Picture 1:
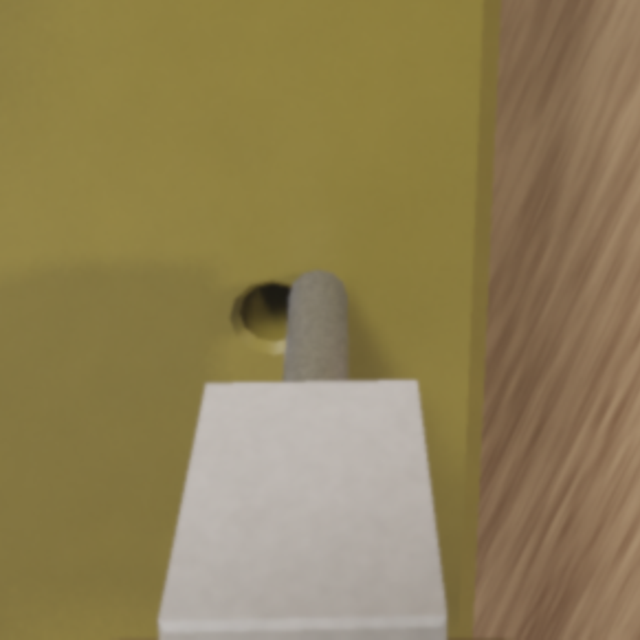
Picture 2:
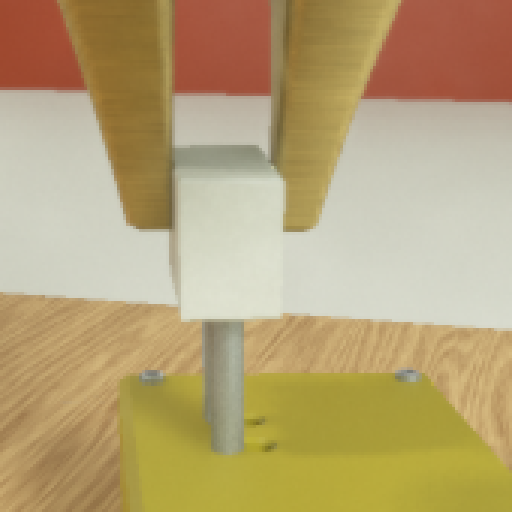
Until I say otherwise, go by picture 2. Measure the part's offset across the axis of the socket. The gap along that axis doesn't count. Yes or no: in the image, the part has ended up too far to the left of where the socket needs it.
Yes
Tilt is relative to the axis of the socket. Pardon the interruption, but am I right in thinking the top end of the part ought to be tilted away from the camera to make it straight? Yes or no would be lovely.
Yes
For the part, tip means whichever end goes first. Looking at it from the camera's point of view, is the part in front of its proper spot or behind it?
front
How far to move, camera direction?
2.8 mm away from the camera.
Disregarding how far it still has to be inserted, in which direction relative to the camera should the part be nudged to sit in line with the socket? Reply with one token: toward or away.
away
